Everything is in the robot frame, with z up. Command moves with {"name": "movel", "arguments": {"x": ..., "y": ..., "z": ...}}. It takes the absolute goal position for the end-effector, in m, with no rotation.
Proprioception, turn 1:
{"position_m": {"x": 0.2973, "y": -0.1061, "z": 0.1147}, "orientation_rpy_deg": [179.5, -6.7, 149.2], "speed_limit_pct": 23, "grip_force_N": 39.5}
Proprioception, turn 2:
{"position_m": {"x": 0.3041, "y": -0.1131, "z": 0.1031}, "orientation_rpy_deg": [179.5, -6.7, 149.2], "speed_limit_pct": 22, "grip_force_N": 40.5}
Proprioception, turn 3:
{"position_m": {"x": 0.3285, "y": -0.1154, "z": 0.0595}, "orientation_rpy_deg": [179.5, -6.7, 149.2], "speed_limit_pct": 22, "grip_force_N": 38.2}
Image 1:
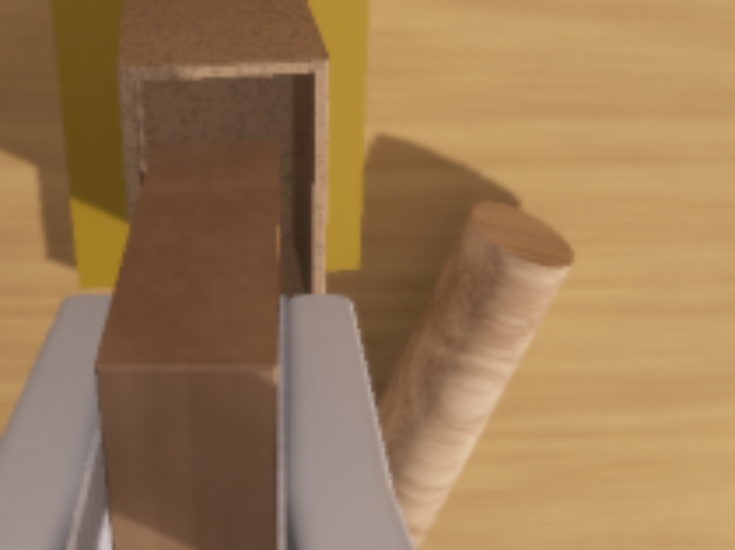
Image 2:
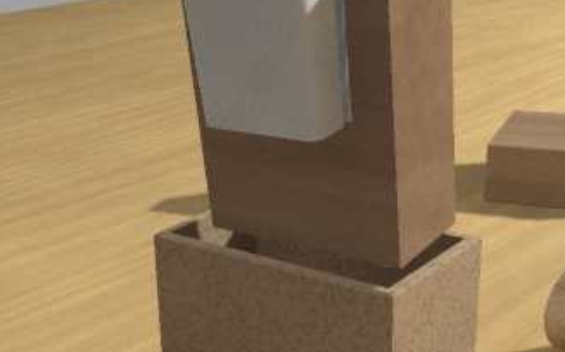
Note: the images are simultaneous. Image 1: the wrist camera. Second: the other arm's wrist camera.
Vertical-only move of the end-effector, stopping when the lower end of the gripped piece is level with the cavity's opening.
{"name": "movel", "arguments": {"x": 0.3285, "y": -0.1154, "z": 0.0568}}
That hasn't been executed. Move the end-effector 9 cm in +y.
{"name": "movel", "arguments": {"x": 0.3285, "y": -0.0254, "z": 0.0595}}
